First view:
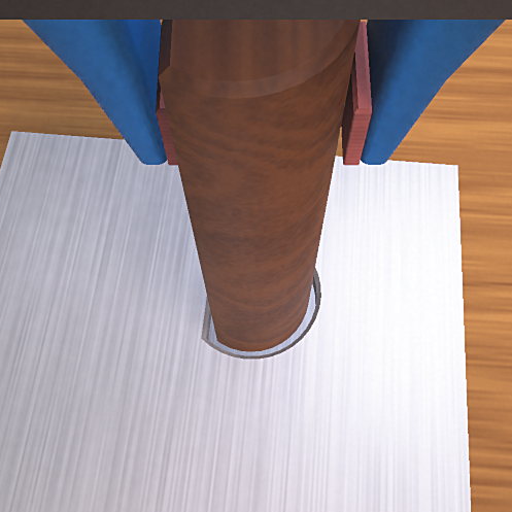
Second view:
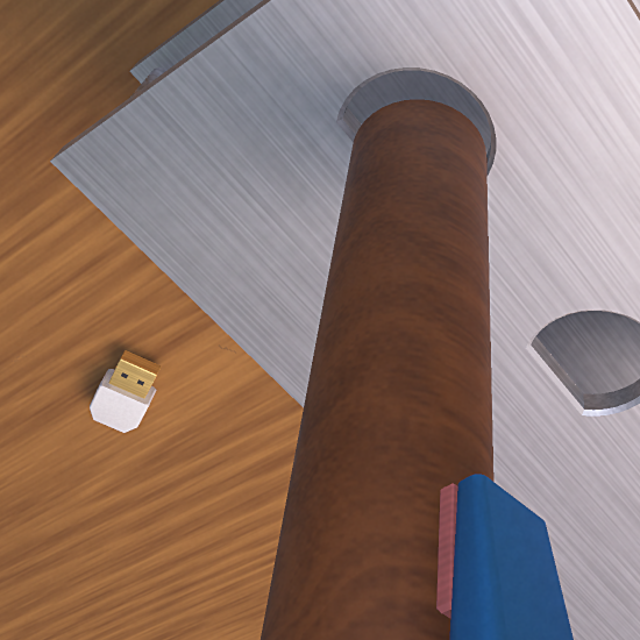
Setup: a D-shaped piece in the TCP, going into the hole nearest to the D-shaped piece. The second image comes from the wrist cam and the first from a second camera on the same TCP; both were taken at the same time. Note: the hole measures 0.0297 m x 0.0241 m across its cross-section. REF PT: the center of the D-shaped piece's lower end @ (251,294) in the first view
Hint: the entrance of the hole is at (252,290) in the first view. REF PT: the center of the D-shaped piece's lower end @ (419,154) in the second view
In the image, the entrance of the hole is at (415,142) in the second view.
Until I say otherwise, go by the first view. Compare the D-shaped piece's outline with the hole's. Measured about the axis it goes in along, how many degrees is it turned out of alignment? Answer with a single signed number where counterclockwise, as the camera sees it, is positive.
+5.2 degrees
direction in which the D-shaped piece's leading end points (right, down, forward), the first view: [0.00, 0.45, 0.89]
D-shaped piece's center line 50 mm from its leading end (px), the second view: (404,336)
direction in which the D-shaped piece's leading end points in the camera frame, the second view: [0.02, -0.61, 0.79]
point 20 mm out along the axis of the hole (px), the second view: (402,196)
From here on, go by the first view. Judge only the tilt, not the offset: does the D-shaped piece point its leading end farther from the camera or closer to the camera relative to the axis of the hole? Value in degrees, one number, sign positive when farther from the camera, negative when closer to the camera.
5.4
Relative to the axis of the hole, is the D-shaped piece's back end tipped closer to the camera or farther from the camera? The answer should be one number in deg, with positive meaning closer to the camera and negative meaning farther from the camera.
5.4
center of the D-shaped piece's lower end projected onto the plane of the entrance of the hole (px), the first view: (251,298)
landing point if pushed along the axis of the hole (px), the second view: (420,149)
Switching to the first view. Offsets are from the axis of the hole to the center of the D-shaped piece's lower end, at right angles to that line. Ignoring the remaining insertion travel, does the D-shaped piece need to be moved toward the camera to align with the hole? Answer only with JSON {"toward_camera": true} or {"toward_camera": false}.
{"toward_camera": false}
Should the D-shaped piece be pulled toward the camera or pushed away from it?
pushed
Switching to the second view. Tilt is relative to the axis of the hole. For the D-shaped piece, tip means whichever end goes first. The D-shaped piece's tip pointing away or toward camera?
toward
